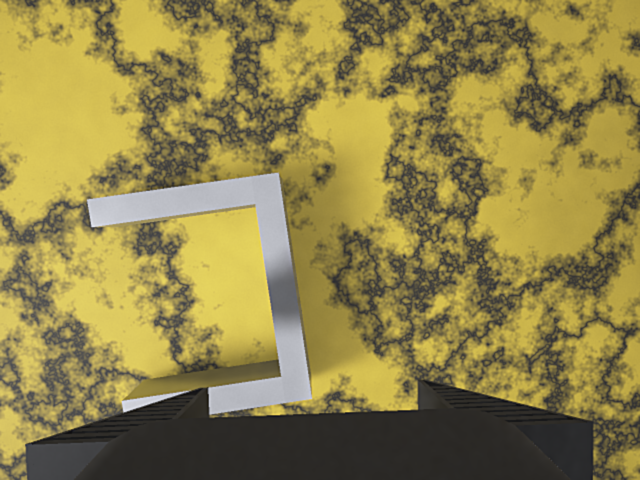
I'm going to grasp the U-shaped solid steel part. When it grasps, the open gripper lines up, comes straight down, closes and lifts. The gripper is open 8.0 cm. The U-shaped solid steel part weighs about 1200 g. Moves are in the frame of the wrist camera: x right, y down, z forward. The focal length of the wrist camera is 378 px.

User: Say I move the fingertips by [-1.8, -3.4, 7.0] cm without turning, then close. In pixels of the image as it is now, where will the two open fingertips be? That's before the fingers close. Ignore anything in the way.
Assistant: [214, 291] and [355, 287]

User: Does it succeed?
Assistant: No

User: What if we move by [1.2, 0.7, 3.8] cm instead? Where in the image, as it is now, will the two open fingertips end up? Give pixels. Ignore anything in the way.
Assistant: [257, 387] and [422, 381]

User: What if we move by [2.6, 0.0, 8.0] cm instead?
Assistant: [293, 346] and [426, 342]
